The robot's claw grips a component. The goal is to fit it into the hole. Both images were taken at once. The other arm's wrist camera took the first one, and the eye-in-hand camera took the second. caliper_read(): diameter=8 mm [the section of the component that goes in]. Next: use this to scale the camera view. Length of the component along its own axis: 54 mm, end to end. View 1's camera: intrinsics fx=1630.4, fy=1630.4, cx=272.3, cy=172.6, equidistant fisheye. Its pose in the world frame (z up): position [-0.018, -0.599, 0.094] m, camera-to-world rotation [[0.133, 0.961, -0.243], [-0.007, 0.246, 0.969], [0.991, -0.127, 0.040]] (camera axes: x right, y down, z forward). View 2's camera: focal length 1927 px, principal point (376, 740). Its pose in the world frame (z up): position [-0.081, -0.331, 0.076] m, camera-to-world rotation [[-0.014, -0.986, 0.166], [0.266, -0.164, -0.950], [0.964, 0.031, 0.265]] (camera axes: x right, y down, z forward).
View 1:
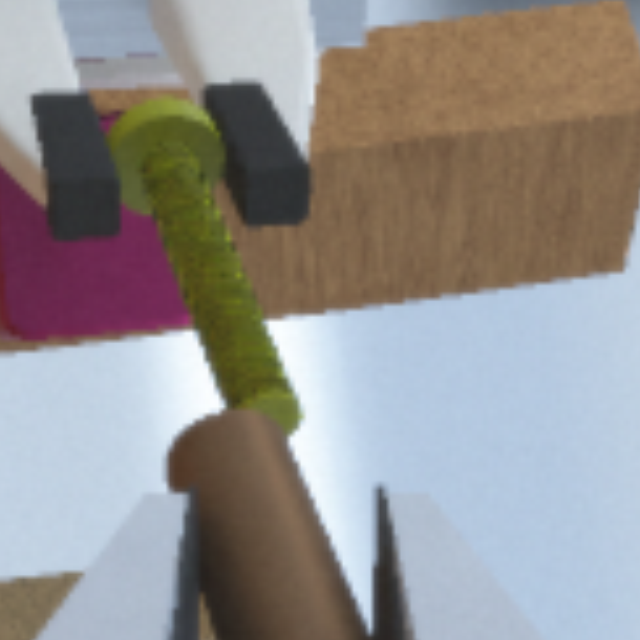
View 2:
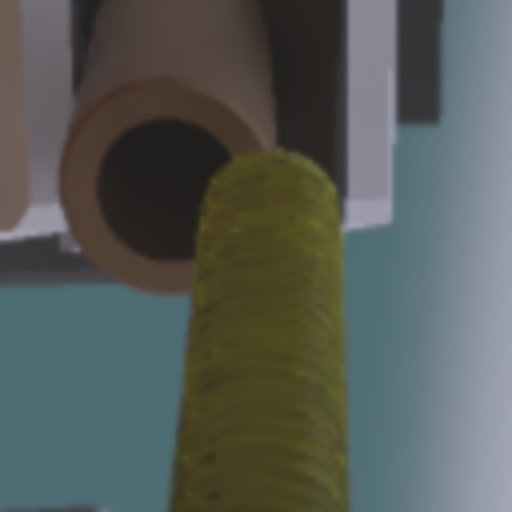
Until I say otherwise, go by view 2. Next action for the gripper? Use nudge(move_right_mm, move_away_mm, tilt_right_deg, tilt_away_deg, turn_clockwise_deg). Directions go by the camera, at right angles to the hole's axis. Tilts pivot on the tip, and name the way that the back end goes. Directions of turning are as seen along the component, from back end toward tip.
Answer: nudge(-5.8, 0.8, 2, -7, 0)
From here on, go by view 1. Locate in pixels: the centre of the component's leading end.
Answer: (268, 423)
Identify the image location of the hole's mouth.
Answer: (226, 458)
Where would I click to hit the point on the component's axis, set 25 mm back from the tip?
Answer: (211, 279)
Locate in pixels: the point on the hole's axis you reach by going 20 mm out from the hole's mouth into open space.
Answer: (187, 350)
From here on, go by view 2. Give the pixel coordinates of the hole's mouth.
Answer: (169, 191)
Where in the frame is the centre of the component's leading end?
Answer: (271, 214)
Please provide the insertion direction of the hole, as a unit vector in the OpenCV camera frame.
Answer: [-0.06, -0.54, 0.84]
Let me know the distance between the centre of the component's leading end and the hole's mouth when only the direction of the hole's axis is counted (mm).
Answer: 6.1 mm
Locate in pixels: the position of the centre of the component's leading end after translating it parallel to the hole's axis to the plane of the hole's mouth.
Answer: (269, 181)
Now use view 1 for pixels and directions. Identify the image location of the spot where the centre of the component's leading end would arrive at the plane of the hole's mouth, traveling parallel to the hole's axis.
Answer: (282, 457)
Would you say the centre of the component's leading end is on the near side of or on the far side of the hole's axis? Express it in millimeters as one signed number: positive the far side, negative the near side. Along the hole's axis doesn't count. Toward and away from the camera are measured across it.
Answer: 2.5
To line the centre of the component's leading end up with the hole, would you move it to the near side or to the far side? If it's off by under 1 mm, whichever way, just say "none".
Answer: near side
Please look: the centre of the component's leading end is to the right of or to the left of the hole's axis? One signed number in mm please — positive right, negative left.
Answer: 5.3
